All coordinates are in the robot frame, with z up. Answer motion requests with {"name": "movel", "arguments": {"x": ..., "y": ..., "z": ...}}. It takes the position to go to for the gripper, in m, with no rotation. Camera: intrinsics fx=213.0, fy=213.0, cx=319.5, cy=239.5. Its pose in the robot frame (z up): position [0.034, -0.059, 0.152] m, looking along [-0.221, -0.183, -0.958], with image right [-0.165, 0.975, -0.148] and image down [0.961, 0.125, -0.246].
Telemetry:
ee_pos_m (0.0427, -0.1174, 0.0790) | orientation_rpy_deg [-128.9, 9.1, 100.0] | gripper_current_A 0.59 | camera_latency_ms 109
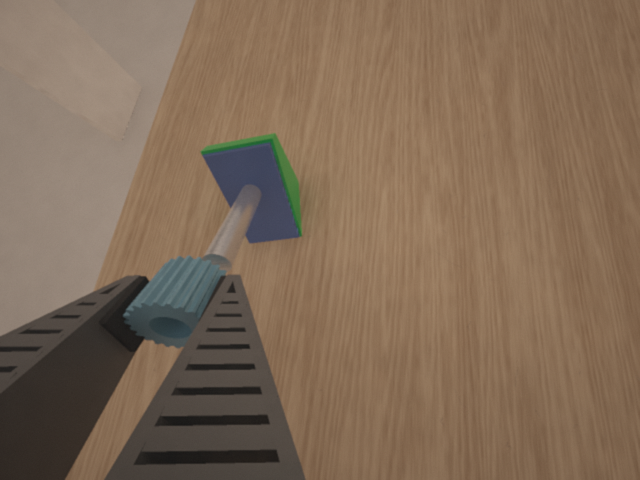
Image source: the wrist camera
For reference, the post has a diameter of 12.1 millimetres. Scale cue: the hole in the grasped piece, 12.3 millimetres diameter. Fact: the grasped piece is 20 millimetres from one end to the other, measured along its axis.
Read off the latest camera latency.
109 ms
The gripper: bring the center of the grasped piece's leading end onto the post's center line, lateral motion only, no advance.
{"name": "movel", "arguments": {"x": 0.0421, "y": -0.1136, "z": 0.0784}}
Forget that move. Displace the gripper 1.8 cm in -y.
{"name": "movel", "arguments": {"x": 0.0427, "y": -0.1354, "z": 0.0790}}
